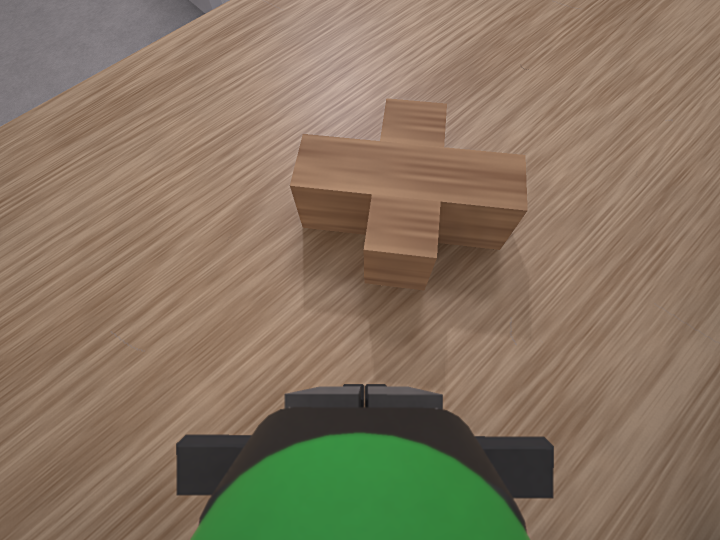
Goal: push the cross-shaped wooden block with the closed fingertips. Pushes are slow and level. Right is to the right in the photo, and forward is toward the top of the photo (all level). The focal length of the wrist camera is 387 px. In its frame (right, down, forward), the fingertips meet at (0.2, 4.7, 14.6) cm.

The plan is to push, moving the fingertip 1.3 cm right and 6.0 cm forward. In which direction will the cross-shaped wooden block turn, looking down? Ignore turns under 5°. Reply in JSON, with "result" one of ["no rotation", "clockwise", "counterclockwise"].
{"result": "no rotation"}

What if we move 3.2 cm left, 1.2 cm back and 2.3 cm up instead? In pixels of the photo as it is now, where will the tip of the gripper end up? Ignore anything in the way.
(261, 426)
